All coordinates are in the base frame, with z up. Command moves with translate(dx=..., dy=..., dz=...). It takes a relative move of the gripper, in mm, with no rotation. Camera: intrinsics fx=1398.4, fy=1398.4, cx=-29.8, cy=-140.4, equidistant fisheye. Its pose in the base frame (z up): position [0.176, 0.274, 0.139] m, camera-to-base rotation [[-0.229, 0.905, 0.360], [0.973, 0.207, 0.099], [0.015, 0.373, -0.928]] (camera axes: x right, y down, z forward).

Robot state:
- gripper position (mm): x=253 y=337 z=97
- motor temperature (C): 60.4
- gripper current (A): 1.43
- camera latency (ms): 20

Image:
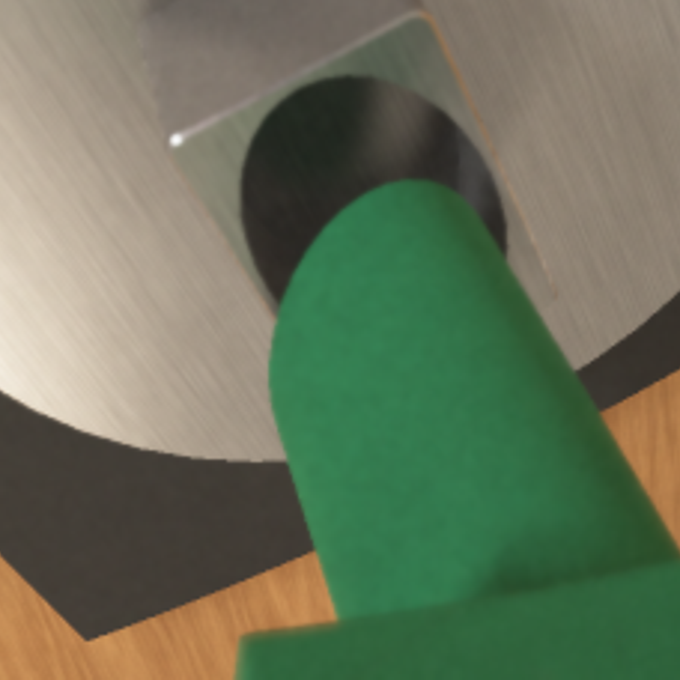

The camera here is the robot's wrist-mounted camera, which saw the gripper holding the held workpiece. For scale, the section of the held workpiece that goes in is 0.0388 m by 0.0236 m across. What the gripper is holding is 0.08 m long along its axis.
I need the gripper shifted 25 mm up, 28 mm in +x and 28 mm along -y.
translate(dx=28, dy=-28, dz=25)
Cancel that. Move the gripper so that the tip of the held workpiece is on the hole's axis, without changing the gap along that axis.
translate(dx=-10, dy=-4, dz=0)
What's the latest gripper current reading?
1.43 A
